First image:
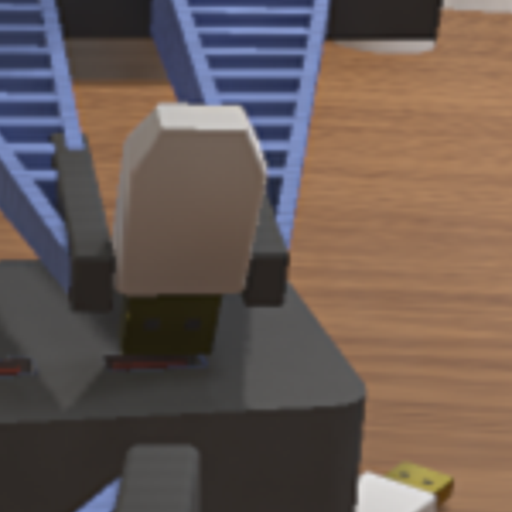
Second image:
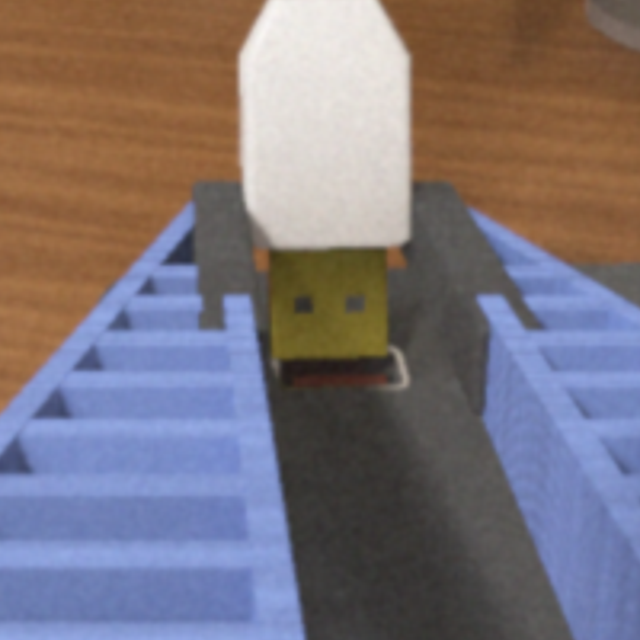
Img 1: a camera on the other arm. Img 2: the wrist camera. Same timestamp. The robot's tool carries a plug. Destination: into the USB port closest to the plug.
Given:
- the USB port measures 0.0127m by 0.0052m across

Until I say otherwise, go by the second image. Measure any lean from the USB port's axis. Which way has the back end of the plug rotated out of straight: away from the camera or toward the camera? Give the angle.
Away from the camera, 21°
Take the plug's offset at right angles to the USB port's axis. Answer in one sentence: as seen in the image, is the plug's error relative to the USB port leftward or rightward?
Its error is leftward.
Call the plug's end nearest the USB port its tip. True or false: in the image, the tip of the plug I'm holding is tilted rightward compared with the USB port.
True
